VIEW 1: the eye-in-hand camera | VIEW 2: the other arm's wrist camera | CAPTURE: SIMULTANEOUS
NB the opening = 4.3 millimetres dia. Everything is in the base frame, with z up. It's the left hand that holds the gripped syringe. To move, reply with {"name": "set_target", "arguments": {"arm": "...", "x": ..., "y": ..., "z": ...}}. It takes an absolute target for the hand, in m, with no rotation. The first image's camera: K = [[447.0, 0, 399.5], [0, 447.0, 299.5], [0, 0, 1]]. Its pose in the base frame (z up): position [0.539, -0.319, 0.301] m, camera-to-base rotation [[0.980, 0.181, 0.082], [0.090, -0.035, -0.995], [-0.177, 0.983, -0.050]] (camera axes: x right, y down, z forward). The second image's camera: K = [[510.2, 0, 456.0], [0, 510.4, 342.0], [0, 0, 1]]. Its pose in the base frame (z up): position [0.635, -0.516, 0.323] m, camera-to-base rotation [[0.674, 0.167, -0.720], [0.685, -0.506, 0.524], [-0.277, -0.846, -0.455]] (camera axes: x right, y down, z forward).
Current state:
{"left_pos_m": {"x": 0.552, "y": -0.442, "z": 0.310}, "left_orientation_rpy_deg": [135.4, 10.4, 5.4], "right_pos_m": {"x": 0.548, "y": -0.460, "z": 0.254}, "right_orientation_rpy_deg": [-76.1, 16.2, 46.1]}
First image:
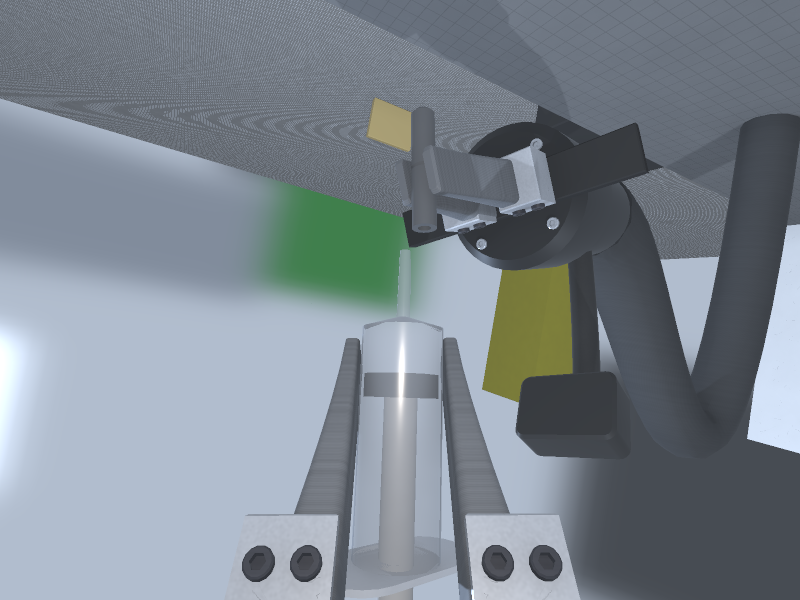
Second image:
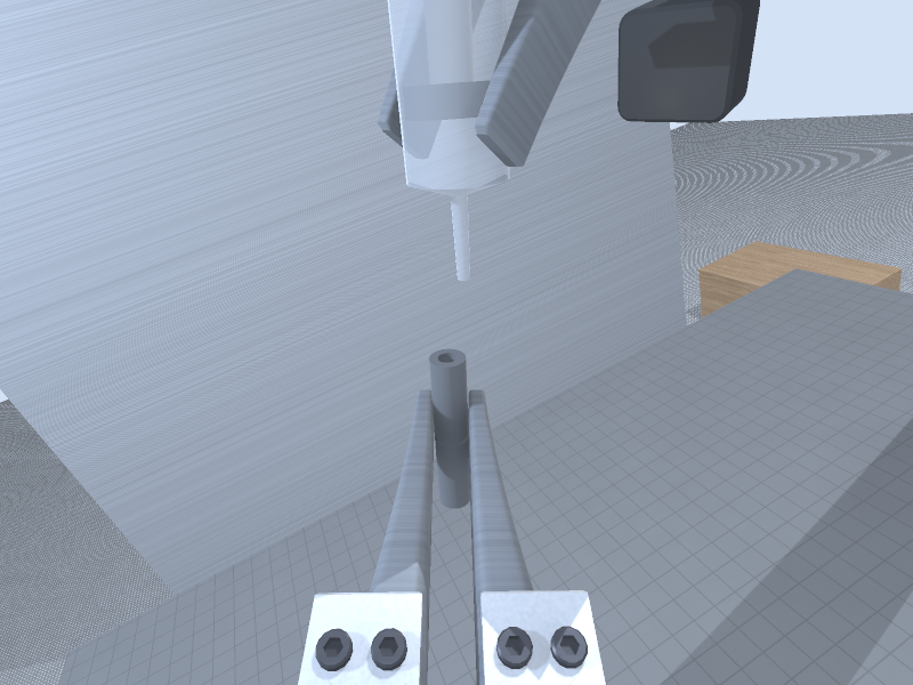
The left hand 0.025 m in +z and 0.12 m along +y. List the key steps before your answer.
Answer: Now at {"x": 0.552, "y": -0.442, "z": 0.310}
Move by {"x": 0.000, "y": 0.120, "z": 0.025}
x: 0.552 + 0.000 = 0.552
y: -0.442 + 0.120 = -0.322
z: 0.310 + 0.025 = 0.335
=> {"name": "set_target", "arguments": {"arm": "left", "x": 0.552, "y": -0.322, "z": 0.335}}

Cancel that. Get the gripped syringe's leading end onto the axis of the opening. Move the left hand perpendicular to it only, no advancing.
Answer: {"name": "set_target", "arguments": {"arm": "left", "x": 0.560, "y": -0.456, "z": 0.311}}
